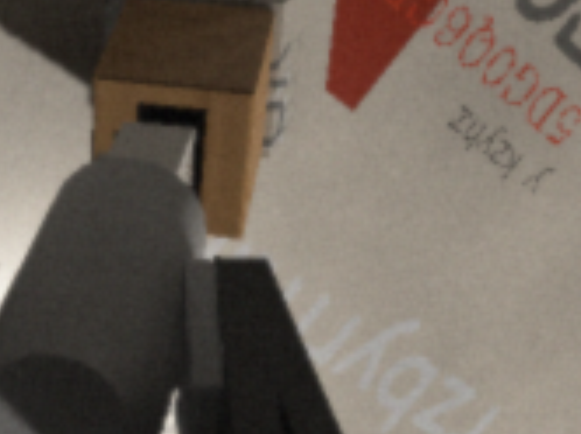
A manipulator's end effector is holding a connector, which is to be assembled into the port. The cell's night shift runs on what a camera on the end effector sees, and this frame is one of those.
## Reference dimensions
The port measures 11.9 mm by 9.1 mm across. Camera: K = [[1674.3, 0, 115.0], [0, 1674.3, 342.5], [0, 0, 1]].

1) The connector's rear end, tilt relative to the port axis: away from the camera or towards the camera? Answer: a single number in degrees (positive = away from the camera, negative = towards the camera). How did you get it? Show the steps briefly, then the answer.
If it were straight, the connector would be seen about 28° from end-on
It's seen about 26° from end-on
Its rear end leans 28 - 26 = 2° towards the camera, so its leading end points away from the camera
Answer: -2
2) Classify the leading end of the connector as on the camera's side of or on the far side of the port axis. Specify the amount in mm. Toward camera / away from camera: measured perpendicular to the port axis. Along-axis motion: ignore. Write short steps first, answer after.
Leading end at (156, 181), port at (169, 160)
Gap along the axis ≈ 9.4 mm
Pushed straight in, it lands at (170, 138)
Its miss has a component of 21.0 px towards the camera
Scale that way ≈ 9.1 px/mm
Offset = 21.0 / 9.1 = 2.3 mm
Answer: Camera's side, 2.3 mm
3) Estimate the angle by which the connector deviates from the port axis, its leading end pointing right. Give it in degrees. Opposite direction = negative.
1
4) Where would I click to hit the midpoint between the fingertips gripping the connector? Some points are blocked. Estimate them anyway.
(85, 335)
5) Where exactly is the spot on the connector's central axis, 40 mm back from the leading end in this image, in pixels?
(68, 403)
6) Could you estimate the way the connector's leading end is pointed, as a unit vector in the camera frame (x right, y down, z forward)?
[0.18, -0.49, 0.85]
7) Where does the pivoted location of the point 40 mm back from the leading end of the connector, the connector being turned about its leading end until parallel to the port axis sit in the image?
(77, 422)
